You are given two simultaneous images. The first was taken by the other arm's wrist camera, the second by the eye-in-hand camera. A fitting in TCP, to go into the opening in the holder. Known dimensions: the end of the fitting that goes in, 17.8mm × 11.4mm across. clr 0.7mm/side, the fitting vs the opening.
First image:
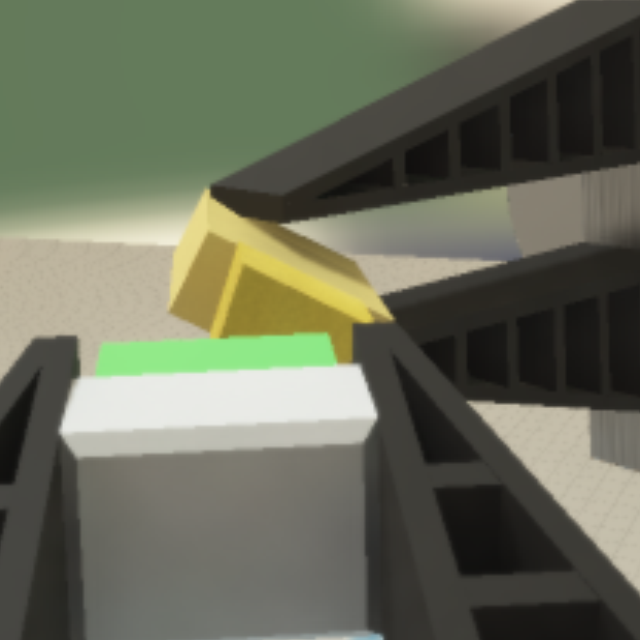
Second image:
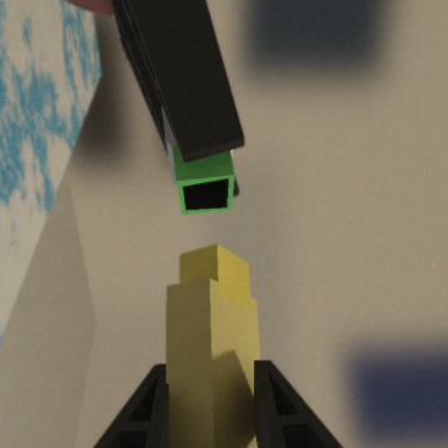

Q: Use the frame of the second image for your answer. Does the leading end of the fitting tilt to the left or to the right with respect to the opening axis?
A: right
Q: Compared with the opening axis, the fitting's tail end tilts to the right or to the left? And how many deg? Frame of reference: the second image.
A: left, 5.8°
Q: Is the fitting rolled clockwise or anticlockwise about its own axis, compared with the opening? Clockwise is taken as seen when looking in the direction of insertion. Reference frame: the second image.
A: anticlockwise
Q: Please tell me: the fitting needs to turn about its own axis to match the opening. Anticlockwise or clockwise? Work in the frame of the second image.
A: clockwise
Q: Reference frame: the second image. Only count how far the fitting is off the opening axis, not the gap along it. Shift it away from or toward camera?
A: Away
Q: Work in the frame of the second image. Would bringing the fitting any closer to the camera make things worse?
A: Yes
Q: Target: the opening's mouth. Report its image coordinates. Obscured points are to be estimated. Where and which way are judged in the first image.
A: (217, 414)
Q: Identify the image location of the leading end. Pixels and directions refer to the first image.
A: (287, 337)
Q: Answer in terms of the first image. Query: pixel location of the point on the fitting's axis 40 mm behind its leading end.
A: (267, 266)
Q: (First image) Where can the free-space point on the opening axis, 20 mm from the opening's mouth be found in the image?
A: (214, 339)
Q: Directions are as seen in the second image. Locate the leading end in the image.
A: (213, 257)
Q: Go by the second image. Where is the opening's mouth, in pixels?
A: (206, 196)
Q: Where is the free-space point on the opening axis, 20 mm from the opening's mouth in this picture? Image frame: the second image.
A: (215, 262)
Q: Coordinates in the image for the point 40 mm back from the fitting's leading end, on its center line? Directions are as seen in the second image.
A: (218, 423)
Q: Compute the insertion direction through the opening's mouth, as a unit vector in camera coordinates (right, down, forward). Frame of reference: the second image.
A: [-0.14, -0.94, 0.31]
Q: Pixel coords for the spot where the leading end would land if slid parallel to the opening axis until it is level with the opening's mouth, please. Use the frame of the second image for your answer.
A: (203, 182)
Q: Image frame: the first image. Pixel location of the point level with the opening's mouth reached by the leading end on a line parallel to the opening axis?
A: (304, 415)
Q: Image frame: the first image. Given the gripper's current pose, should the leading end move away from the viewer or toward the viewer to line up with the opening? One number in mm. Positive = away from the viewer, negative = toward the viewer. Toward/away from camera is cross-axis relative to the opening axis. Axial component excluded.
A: -1.4
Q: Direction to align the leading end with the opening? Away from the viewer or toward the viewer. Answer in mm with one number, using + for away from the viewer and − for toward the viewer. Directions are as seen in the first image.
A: -1.4
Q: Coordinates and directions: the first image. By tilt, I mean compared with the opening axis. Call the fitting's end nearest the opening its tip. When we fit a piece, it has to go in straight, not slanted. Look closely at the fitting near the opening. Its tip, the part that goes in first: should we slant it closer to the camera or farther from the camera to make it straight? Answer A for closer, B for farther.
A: B
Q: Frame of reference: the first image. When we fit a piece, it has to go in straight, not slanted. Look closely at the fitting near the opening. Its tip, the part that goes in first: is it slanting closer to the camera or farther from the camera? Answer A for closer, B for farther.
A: A
